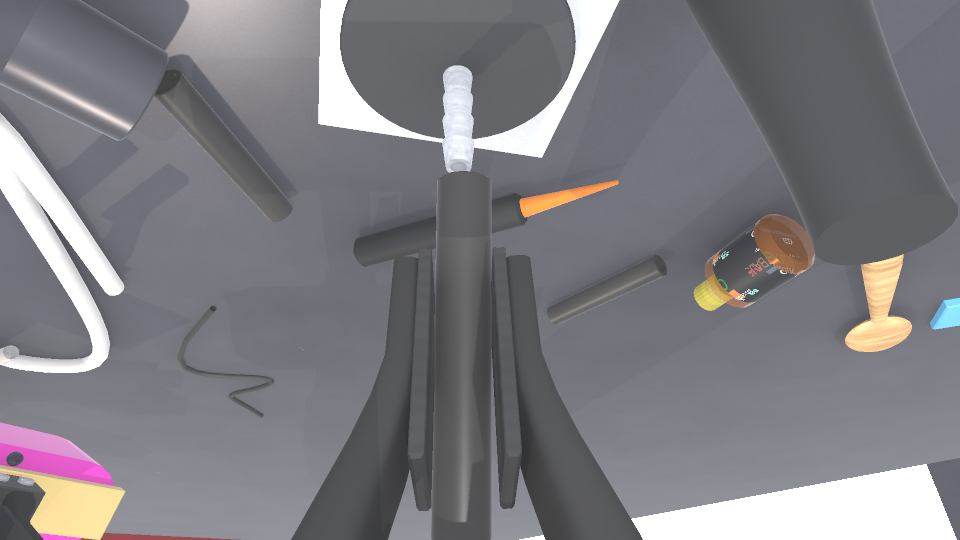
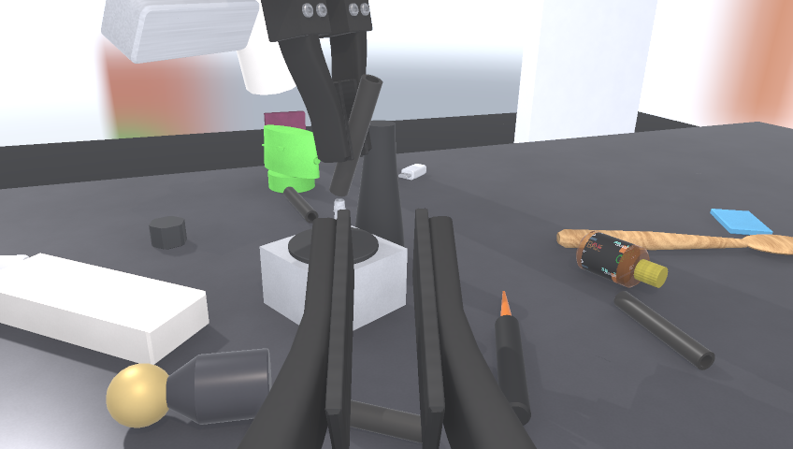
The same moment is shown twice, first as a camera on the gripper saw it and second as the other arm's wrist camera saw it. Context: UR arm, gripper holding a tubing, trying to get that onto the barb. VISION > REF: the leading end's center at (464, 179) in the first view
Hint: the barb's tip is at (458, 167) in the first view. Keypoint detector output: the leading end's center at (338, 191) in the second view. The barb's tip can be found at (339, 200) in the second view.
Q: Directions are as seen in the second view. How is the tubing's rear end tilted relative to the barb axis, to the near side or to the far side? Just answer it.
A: near side
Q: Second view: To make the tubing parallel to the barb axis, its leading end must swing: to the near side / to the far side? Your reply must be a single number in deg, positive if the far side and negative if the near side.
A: -14
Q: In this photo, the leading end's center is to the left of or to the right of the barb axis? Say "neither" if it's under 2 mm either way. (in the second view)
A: neither
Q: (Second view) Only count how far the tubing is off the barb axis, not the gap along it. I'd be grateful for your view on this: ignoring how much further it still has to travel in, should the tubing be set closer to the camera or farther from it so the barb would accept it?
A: closer
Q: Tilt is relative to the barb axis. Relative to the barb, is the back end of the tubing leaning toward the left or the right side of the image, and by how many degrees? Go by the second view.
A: Toward the right side, 15 degrees
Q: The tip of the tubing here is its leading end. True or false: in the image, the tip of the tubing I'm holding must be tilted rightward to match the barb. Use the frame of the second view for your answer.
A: True
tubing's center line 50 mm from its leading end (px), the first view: (461, 510)
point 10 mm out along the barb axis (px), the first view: (459, 216)
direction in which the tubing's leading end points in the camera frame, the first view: [0.00, -0.98, 0.19]
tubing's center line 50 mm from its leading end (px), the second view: (369, 87)
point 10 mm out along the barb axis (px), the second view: (339, 178)
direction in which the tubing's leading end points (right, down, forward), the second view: [-0.30, 0.79, 0.54]
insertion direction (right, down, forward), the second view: [-0.02, 0.92, 0.38]
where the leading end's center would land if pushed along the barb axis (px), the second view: (338, 199)
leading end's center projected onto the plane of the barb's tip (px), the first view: (464, 162)
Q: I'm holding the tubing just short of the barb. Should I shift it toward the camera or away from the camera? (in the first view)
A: I should shift it away from the camera.
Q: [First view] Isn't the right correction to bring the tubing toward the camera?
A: No
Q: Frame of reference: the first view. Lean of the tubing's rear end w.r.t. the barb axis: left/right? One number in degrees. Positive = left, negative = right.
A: 1
